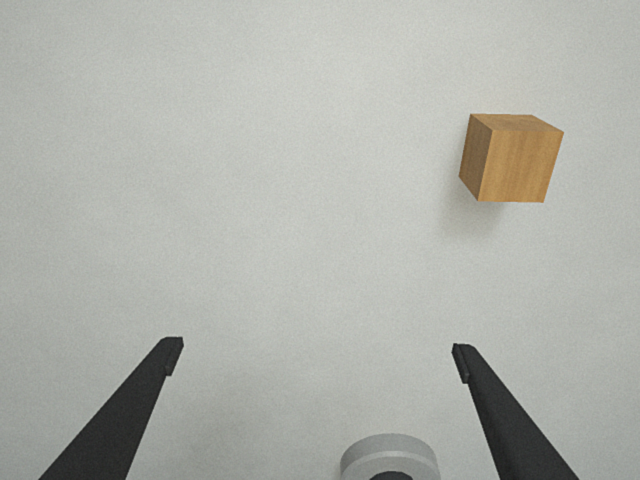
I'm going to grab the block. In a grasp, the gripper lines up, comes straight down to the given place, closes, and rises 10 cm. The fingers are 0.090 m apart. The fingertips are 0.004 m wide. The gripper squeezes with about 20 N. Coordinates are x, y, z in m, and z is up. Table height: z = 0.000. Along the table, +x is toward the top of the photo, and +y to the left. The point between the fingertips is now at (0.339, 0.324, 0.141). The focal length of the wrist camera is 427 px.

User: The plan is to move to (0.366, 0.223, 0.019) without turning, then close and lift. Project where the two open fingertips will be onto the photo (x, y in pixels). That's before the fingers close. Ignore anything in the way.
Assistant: (422, 153) and (585, 157)

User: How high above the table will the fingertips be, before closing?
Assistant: 0.019 m

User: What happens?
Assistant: It's held firmly, and lifts cleanly.

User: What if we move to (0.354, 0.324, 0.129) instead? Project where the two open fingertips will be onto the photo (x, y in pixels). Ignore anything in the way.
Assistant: (186, 285) and (449, 291)

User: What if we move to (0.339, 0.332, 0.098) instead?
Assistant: (193, 271) and (406, 276)

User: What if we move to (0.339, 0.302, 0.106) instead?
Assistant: (263, 282) and (484, 288)

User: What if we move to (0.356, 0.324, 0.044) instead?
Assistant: (233, 187) and (408, 191)
